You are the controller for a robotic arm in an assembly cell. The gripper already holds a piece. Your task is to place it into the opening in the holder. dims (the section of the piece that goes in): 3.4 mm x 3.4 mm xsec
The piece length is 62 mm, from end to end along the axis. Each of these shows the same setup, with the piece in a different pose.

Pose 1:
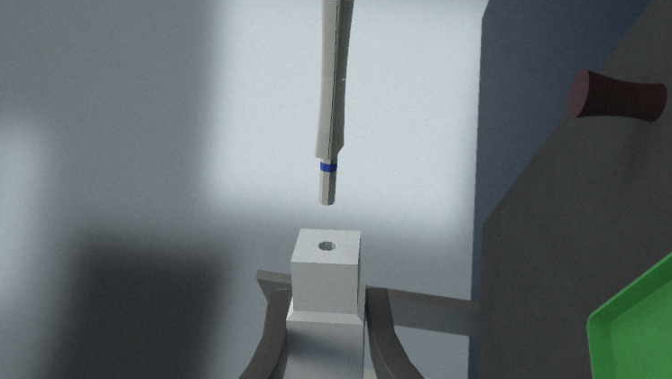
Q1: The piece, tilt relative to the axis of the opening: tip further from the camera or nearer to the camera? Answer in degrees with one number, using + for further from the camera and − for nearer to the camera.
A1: 0
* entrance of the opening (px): [327, 245]
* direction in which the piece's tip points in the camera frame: [-0.06, 0.89, 0.45]

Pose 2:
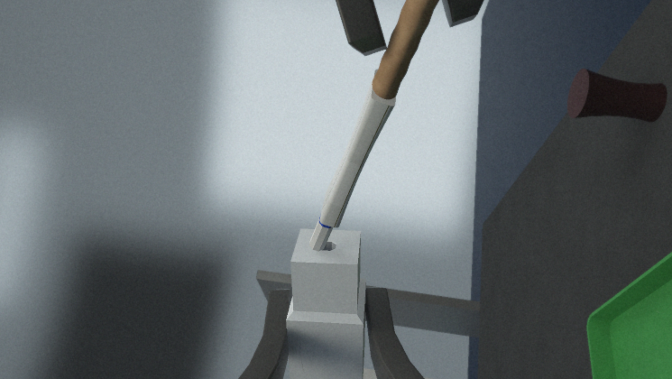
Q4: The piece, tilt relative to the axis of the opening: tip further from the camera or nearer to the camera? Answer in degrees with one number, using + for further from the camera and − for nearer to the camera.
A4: 19
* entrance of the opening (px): [327, 245]
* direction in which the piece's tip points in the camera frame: [-0.29, 0.67, 0.68]

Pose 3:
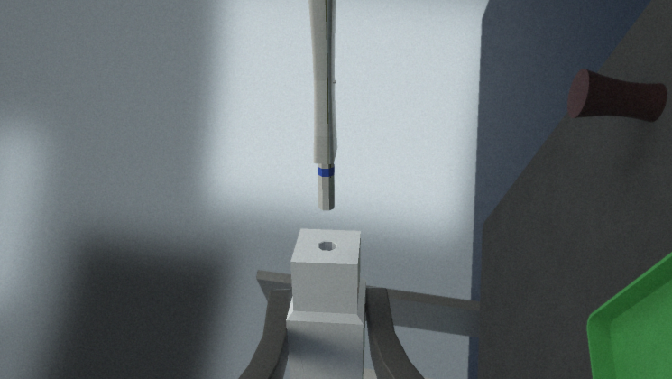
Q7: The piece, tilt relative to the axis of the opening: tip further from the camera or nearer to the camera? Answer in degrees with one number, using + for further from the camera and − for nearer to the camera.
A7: 0
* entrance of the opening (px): [327, 245]
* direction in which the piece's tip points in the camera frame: [0.01, 0.89, 0.45]

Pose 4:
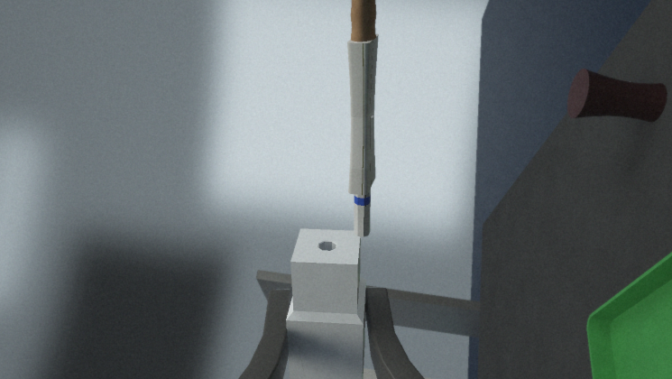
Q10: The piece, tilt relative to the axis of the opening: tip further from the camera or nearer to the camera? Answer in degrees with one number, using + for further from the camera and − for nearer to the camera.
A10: 1
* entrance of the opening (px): [327, 245]
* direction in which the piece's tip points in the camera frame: [0.02, 0.89, 0.46]

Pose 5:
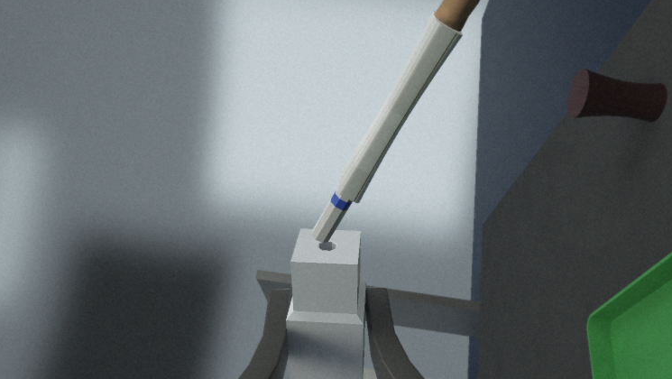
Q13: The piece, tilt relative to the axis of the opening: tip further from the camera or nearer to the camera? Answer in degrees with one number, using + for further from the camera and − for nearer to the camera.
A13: 6
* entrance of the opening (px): [327, 245]
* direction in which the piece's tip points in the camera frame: [-0.44, 0.76, 0.48]

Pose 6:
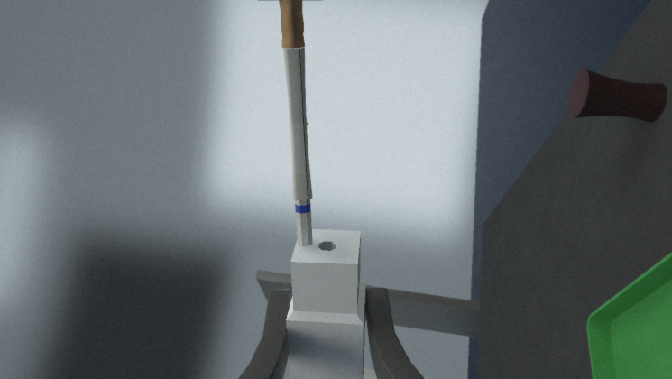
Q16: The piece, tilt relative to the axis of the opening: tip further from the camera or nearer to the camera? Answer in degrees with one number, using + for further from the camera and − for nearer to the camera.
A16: -7
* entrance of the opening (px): [327, 245]
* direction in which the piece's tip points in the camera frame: [0.04, 0.94, 0.34]
